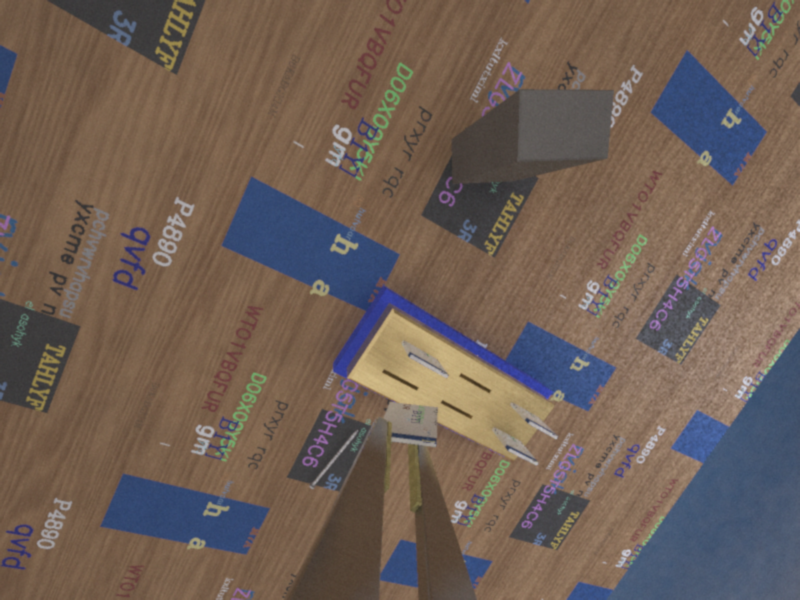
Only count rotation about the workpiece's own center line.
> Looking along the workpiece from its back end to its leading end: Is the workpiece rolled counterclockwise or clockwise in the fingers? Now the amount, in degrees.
counterclockwise, 31°
